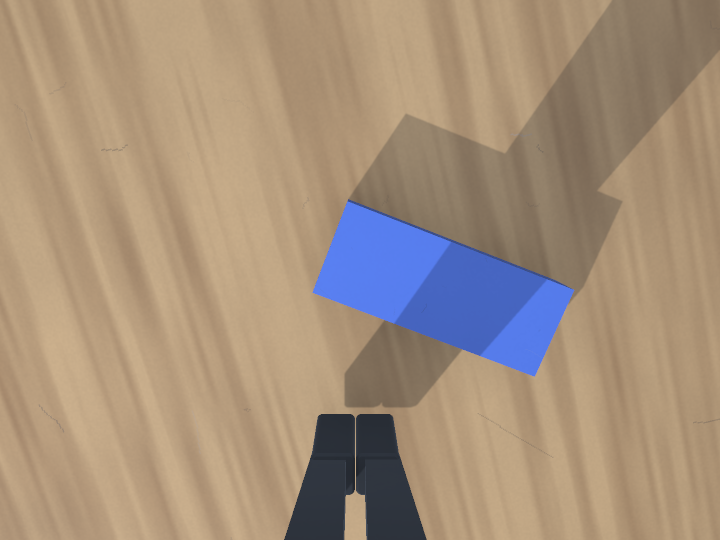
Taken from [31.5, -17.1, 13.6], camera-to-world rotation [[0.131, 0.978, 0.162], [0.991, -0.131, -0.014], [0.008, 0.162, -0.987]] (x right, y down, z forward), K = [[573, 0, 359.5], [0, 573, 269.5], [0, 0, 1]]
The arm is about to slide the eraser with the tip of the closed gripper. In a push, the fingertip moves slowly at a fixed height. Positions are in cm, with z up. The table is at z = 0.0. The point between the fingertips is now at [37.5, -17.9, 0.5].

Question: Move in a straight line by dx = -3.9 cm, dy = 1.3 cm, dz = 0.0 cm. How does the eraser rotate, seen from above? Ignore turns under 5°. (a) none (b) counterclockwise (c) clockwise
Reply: c
